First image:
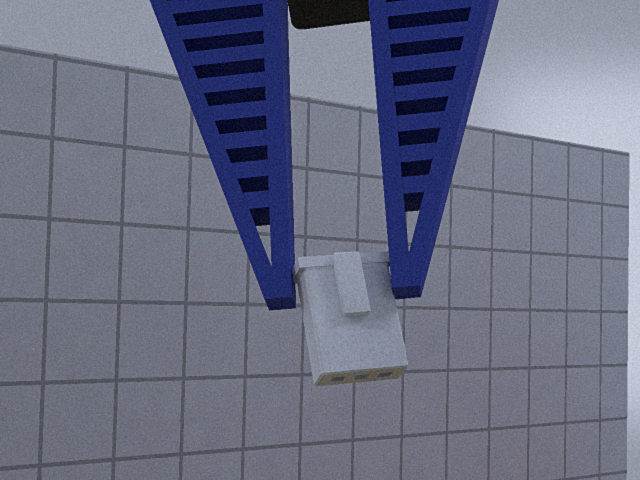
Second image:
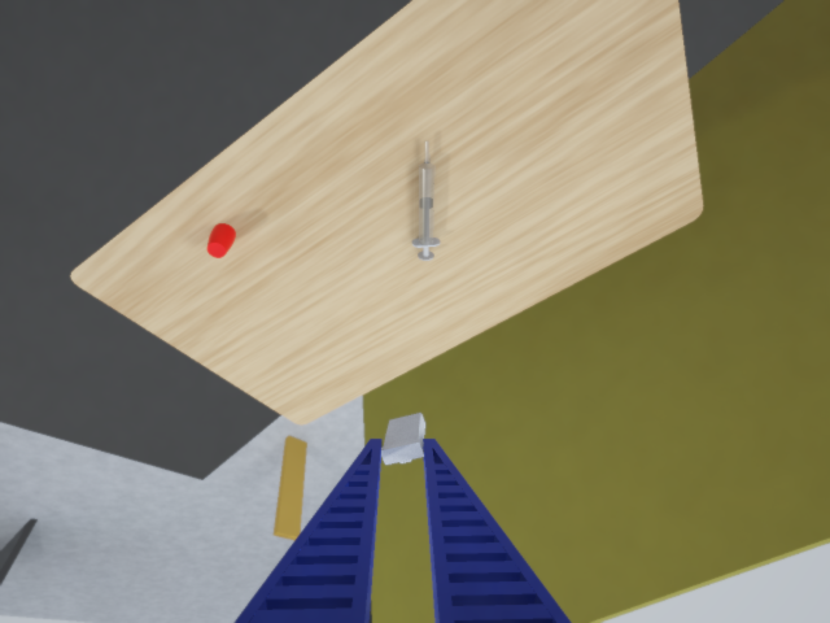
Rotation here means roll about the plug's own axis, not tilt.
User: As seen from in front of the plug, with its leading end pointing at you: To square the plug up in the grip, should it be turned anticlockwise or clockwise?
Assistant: Anticlockwise
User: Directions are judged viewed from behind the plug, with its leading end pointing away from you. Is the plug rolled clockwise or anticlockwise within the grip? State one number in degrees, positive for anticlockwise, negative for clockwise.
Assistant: +19
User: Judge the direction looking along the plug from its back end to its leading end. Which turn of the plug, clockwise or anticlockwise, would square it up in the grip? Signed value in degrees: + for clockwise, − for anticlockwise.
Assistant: +19
